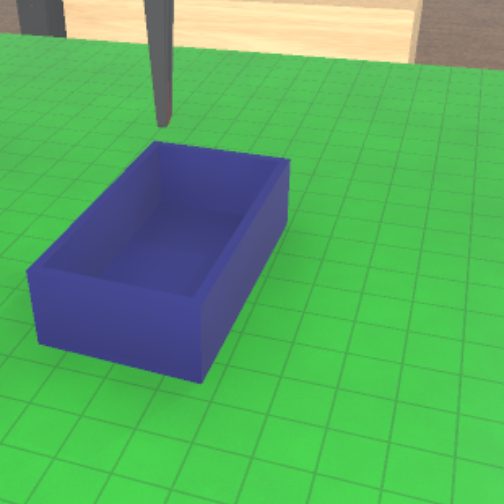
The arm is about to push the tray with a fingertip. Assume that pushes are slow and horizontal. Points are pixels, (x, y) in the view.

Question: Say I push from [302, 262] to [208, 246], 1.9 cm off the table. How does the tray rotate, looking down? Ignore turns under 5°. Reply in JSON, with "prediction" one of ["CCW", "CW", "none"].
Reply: {"prediction": "none"}

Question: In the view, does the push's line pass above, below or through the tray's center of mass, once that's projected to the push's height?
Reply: Through it

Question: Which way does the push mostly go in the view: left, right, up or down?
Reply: left
